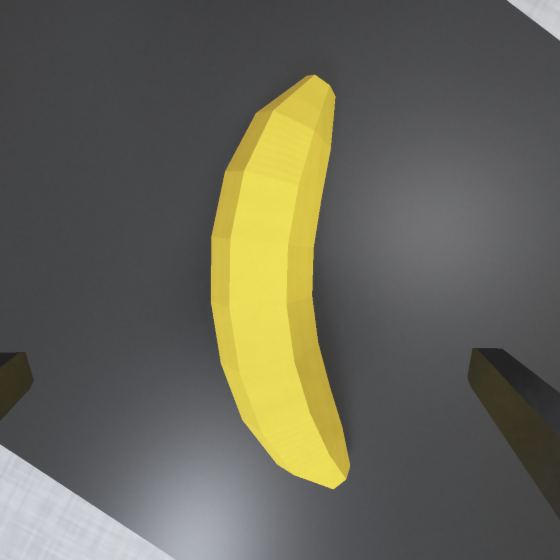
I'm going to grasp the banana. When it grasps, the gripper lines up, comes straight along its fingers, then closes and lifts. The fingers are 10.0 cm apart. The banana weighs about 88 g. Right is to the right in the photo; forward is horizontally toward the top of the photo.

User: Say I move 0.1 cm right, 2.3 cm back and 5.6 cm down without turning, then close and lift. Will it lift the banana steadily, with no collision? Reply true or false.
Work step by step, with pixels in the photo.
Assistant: Open fingertips: (133, 378) and (400, 377)
Their height above the table: 0.9 cm
Way in: clear.
The fingers overlap it by 2.3 cm from their tips.
Width at the pads: 3.6 cm
Once gripped, the pads press on it about 15° from head-on.
Weight: about 88 g
Center of mass: (277, 297)
The pads can hold that.
Answer: true
